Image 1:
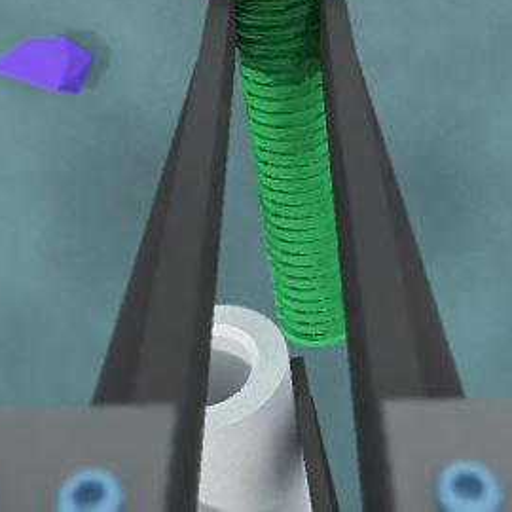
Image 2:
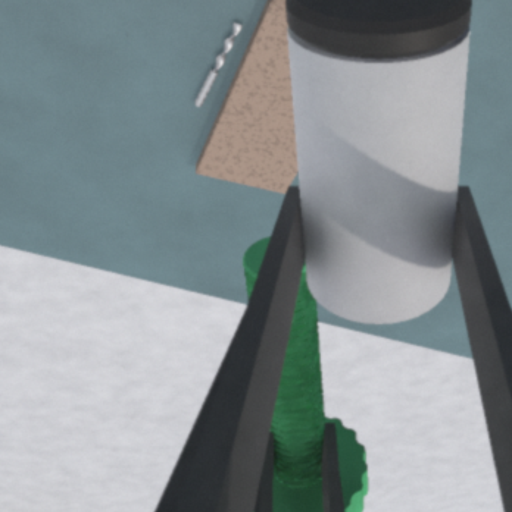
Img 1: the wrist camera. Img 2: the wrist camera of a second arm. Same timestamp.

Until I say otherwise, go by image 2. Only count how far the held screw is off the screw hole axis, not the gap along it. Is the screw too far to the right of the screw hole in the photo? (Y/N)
N

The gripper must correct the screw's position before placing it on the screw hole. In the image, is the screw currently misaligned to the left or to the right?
To the left

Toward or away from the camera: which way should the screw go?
Toward the camera
